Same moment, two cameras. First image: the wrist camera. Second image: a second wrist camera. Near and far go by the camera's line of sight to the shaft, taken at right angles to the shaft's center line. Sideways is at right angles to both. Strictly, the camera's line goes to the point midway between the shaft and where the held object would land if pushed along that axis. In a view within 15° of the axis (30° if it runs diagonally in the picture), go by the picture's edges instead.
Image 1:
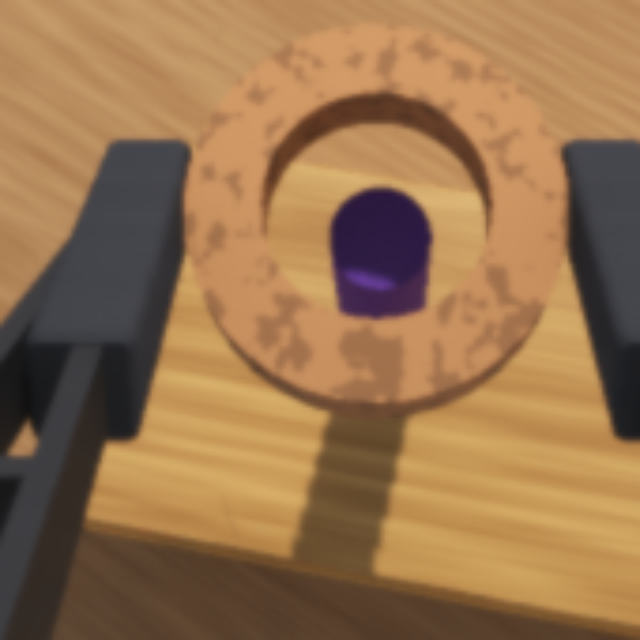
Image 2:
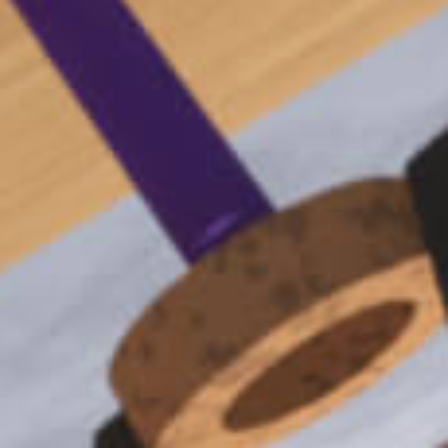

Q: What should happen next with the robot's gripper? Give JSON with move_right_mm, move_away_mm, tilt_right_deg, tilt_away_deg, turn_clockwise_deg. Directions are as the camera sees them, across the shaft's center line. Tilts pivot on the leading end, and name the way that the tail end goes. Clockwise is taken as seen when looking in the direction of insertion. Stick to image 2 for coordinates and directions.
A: {"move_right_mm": 0.1, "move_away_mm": 1.0, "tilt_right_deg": 0, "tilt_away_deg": 0, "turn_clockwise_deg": 0}
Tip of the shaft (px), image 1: [380, 236]
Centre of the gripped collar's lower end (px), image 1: [376, 228]
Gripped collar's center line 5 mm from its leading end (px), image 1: [376, 212]
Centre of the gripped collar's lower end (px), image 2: [266, 289]
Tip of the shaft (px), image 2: [231, 237]
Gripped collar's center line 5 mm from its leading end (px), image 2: [297, 335]
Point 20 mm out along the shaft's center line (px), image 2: [359, 421]
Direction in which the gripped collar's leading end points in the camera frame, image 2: [-0.45, -0.71, 0.54]
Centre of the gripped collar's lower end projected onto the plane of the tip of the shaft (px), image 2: [228, 234]
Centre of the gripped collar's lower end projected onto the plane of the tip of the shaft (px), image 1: [377, 246]

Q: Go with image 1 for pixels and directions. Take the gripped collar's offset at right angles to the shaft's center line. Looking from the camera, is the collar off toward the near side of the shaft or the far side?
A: Near side

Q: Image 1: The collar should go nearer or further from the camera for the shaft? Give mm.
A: Further, 1 mm.
